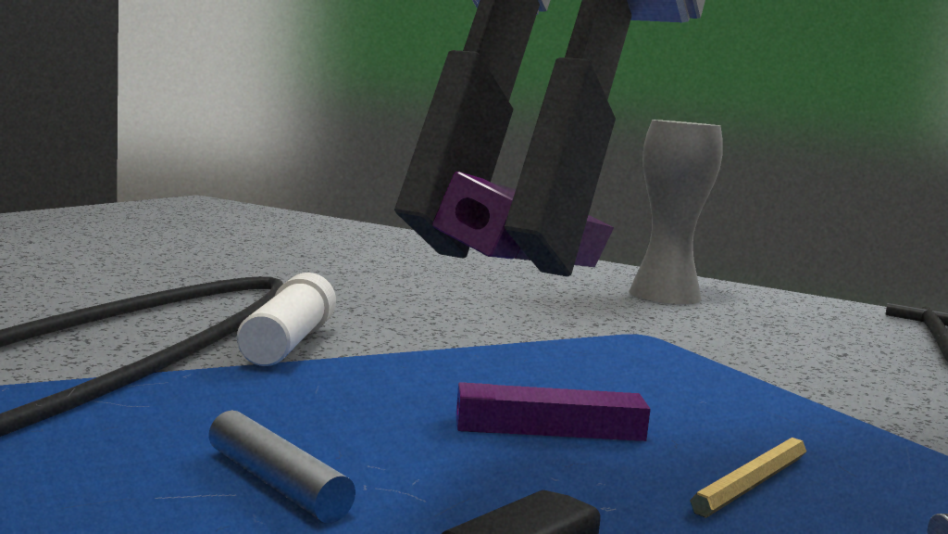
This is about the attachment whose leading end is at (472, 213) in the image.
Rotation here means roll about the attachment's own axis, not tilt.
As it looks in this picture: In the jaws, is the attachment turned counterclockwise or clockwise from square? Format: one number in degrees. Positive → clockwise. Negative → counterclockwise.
17
